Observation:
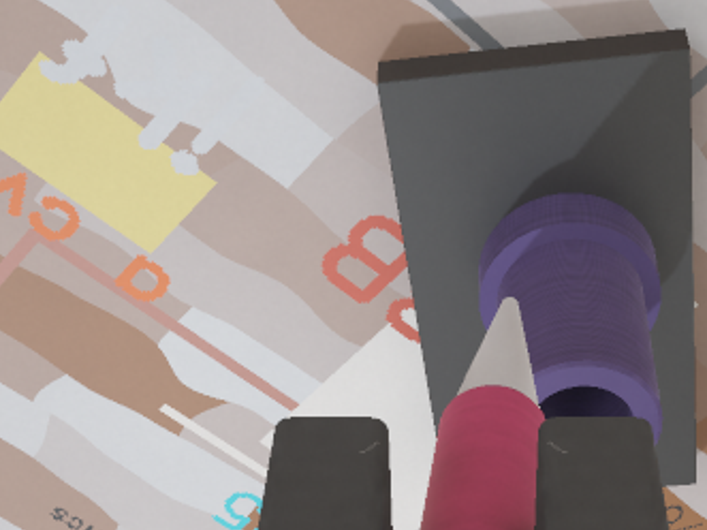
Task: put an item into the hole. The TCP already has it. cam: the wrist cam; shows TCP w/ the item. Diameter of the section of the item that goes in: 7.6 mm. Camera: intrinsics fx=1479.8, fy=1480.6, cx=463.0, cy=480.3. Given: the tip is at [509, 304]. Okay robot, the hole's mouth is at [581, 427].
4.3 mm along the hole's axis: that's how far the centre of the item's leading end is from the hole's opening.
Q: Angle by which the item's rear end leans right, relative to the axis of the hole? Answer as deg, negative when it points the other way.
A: -4
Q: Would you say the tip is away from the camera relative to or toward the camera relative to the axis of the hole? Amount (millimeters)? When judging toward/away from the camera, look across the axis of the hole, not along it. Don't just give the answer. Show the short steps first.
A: Tip at [509, 304], hole at [581, 427]
Gap along the axis ≈ 4.3 mm
Pushed straight in, it lands at [508, 278]
Its miss has a component of 154.3 px toward the camera
Scale that way ≈ 8.21 px/mm
Offset = 154.3 / 8.21 = 18.8 mm
Answer: toward, 18.8 mm
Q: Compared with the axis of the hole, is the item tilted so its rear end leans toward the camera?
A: yes
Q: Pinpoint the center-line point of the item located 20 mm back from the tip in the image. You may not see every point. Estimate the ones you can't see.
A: [495, 418]
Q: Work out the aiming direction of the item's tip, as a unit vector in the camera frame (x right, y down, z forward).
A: [0.08, -0.55, 0.83]
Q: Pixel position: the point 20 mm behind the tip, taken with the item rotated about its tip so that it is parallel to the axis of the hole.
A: [515, 447]
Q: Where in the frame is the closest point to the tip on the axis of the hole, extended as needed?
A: [584, 455]
